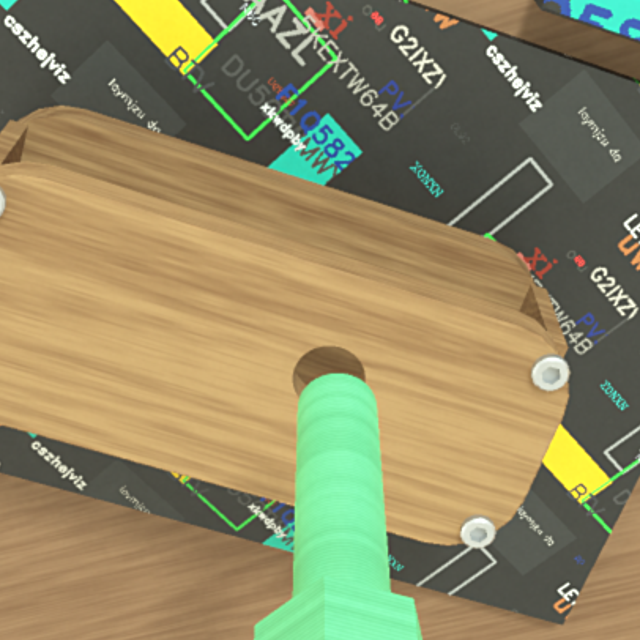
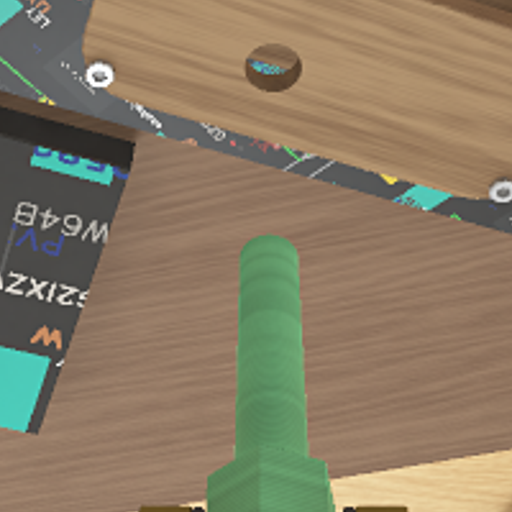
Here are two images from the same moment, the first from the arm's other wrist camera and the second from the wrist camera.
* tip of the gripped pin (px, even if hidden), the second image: (268, 254)
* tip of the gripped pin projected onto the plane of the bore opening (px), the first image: (335, 291)
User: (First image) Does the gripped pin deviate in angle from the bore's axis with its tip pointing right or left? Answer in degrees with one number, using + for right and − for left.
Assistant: 0
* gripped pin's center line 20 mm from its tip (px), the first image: (339, 490)
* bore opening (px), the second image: (273, 68)
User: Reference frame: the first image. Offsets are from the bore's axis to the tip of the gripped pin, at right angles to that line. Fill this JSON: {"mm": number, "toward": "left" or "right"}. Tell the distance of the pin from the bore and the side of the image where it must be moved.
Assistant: {"mm": 1.1, "toward": "left"}
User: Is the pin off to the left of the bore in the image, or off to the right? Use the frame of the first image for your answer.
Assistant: It's off to the right.
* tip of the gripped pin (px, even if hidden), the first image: (337, 404)
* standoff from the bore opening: 0.0380 m
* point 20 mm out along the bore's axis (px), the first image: (329, 439)
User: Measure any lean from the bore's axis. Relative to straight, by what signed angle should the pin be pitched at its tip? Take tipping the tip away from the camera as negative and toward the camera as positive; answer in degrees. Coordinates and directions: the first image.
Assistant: -3°
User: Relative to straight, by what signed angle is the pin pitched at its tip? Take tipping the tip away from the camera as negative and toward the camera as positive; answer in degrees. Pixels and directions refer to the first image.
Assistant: +3°
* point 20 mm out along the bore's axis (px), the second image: (275, 125)
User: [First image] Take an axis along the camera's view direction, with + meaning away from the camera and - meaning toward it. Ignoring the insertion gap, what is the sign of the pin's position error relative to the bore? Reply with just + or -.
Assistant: -
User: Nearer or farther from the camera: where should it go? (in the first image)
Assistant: farther
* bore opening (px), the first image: (329, 379)
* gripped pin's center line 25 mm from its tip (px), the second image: (270, 361)
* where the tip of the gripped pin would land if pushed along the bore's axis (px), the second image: (266, 128)
